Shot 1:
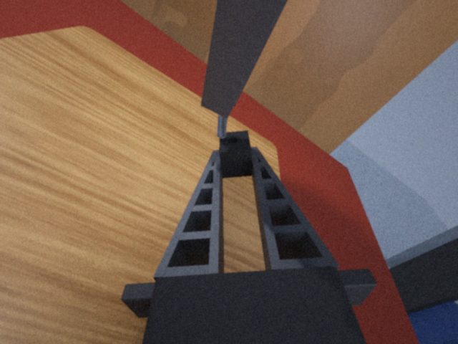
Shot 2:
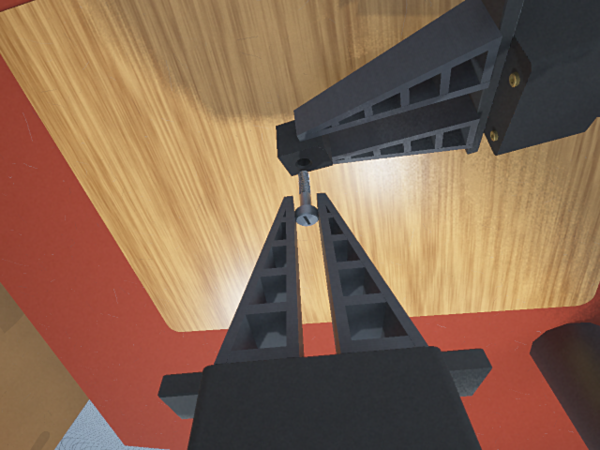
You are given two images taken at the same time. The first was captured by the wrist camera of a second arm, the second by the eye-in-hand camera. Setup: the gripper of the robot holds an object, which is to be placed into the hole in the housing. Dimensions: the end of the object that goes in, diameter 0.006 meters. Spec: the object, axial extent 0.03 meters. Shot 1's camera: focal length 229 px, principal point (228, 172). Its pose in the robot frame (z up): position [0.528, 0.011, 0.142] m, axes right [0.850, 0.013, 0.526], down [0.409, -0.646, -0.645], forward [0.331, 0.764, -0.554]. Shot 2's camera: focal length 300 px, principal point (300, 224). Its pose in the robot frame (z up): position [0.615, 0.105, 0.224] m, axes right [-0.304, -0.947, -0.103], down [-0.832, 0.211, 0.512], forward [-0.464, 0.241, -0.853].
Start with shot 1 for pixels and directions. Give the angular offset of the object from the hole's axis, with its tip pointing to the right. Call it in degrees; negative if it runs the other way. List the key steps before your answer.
Tip at (221, 136)
10 mm back along its center line: (222, 121)
If it were straight, that would be at (219, 121)
The difference has a component of 2.8 px to the right
At about 1.64 px/mm, that's 2.8 / 1.64 = 1.7 mm
Its back end leans asin(1.7 / 10) = 10° that way, so its tip points to the left
=> -10
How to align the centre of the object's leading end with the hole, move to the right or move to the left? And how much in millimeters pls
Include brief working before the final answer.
Tip at (221, 136), hole at (232, 139)
Gap along the axis ≈ 1.6 mm
Pushed straight in, it lands at (221, 138)
Its miss has a component of 10.8 px to the left
Scale that way ≈ 1.57 px/mm
Offset = 10.8 / 1.57 = 6.9 mm
=> 6.9 mm right
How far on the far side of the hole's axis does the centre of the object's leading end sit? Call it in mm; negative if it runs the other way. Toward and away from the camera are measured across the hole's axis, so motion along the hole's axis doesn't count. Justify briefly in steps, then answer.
Shot 1: tip at (221, 136), hole at (232, 139)
Shot 2: tip at (303, 174), hole at (303, 163)
Let g be the gap along the axis, d the offset away from shot 1's camera, and s the offset to the right in shot 1
s ≈ -6.9 mm
In shot 1 it looks 2.8 mm out along the axis: 0.86 g + 0.51 d + 0.01 s = 2.8
In shot 2 it looks -0.6 mm across the axis (right is positive): -0.95 d - 0.31 s = -0.6
Solving: g = 1.6 mm, d = 2.9 mm
=> 2.9
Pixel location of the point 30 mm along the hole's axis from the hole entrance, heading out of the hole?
(228, 91)
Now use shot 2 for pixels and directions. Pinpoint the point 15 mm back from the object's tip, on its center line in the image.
(305, 196)
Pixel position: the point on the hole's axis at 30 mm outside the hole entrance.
(308, 216)
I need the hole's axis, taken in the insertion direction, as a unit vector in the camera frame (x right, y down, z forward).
[-0.07, -0.91, 0.40]
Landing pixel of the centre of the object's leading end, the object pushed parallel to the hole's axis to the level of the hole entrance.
(303, 171)
